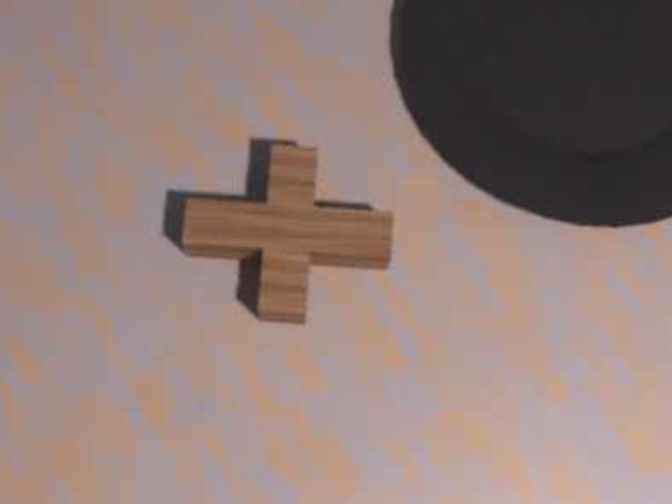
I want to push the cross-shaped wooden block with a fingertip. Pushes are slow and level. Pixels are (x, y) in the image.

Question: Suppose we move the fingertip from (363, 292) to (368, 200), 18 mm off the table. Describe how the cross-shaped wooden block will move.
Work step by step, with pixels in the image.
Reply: In the image, it goes mostly up.
The center of mass is at (288, 234).
The push's line passes right of the center of mass.
Pushing up, right of the center of mass, turns it counterclockwise.
Answer: It slides, and turns counterclockwise by about 35° (seen from above).
